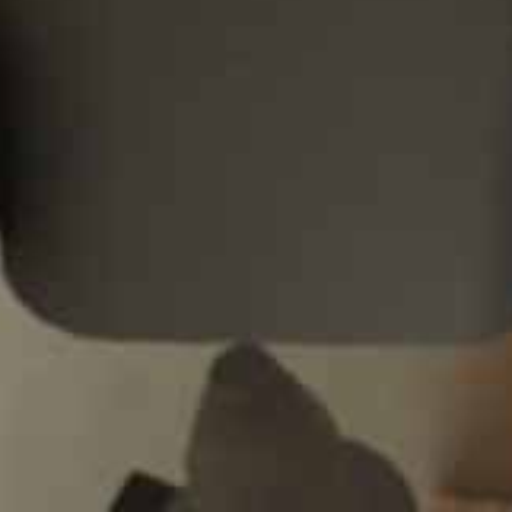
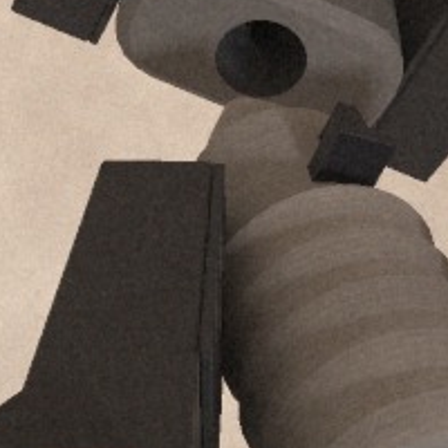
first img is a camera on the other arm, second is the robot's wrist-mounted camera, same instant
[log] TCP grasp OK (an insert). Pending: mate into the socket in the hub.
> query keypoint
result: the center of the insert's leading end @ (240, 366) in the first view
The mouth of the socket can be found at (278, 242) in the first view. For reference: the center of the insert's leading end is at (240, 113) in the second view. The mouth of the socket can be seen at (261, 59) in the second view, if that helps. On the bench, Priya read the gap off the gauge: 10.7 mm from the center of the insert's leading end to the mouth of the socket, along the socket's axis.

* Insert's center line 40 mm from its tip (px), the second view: (375, 398)
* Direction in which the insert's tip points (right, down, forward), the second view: [-0.26, -0.43, 0.87]
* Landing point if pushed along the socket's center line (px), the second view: (243, 56)
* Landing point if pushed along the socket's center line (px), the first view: (246, 234)
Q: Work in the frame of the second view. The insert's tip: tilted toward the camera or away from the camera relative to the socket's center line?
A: Away
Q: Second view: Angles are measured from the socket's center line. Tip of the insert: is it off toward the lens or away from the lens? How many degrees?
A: Away from the lens, 3°
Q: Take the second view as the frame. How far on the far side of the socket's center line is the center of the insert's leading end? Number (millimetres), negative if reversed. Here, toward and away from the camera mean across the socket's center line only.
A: -0.2
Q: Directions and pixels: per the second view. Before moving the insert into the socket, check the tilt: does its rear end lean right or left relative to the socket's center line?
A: Right
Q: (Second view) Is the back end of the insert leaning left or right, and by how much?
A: Right, 16°
